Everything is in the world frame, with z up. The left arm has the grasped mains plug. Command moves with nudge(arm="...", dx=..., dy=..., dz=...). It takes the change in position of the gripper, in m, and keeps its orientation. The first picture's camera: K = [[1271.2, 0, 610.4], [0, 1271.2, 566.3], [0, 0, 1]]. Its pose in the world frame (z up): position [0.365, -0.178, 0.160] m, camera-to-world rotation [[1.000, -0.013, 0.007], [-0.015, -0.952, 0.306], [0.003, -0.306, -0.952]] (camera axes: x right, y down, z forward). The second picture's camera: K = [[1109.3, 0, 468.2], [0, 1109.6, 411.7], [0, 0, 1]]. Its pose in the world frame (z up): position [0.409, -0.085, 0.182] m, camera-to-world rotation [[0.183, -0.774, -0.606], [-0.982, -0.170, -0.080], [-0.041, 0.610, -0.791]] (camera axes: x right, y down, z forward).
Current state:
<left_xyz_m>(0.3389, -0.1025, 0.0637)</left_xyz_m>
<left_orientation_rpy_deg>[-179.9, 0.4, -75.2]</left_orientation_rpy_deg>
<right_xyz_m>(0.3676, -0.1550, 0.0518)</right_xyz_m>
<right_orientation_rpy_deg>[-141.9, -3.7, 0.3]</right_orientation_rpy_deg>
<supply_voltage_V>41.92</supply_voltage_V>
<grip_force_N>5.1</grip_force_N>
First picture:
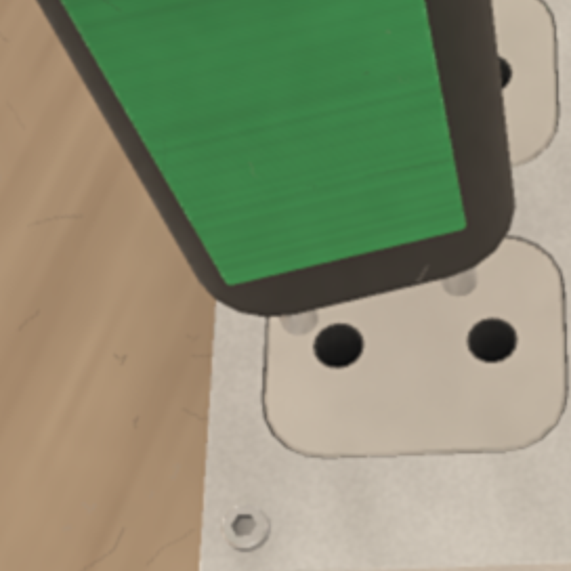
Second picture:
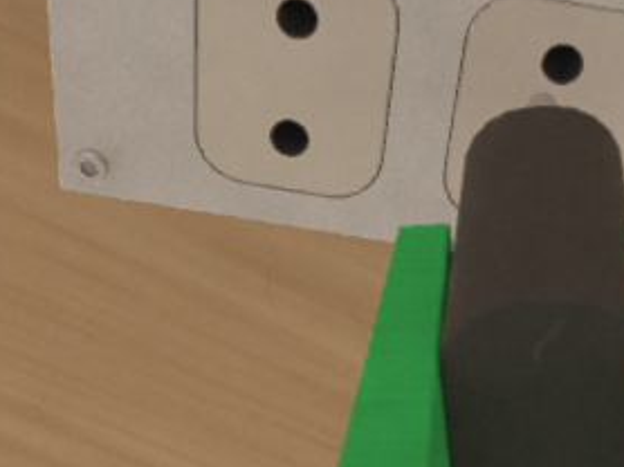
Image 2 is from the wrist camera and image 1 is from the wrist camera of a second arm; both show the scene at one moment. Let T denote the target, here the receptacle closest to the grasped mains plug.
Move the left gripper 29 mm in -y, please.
nudge(arm="left", dx=0.0000, dy=-0.0290, dz=0.0000)
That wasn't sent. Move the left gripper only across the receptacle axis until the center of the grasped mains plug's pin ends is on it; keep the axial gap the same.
nudge(arm="left", dx=0.0027, dy=-0.0003, dz=0.0000)
